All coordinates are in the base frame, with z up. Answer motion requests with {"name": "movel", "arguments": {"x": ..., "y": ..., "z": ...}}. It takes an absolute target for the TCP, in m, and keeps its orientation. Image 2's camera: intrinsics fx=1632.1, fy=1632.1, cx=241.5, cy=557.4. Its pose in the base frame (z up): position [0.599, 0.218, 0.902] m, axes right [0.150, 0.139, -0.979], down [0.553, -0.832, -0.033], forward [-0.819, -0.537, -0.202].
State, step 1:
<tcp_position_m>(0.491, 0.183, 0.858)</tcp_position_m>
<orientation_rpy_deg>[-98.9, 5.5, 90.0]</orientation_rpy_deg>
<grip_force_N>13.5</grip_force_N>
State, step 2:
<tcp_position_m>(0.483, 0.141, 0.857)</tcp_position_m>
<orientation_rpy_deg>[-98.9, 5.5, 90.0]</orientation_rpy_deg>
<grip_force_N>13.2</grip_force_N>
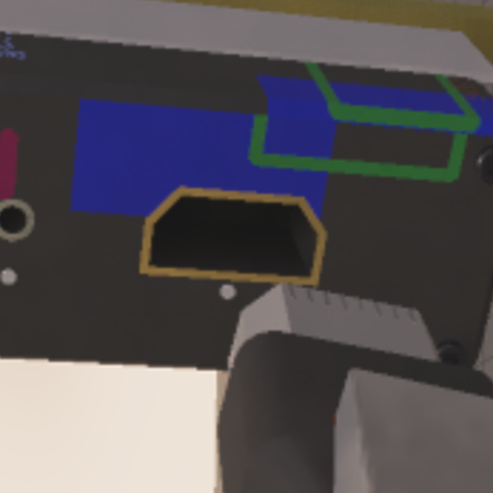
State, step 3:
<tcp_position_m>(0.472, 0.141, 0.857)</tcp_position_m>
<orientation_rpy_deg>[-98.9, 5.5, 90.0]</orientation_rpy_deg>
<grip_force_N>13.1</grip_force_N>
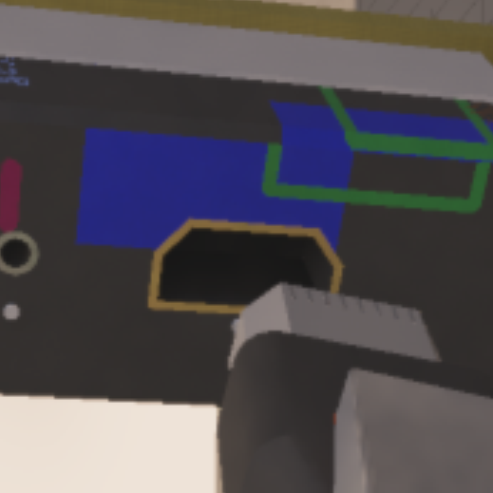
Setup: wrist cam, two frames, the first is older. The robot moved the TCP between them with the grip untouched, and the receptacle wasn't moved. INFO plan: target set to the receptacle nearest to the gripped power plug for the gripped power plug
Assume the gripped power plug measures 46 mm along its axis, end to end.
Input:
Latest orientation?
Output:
[-98.9, 5.5, 90.0]
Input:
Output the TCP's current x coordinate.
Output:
0.472
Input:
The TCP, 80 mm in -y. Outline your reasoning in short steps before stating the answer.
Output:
Now at (0.472, 0.141, 0.857)
Move by (0.000, -0.080, 0.000)
x: 0.472 + 0.000 = 0.472
y: 0.141 - 0.080 = 0.061
z: 0.857 + 0.000 = 0.857
=> {"name": "movel", "arguments": {"x": 0.472, "y": 0.061, "z": 0.857}}
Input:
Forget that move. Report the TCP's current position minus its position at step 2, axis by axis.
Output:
(-0.011, 0.000, 0.000)
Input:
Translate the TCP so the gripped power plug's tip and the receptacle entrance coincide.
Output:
{"name": "movel", "arguments": {"x": 0.439, "y": 0.134, "z": 0.861}}
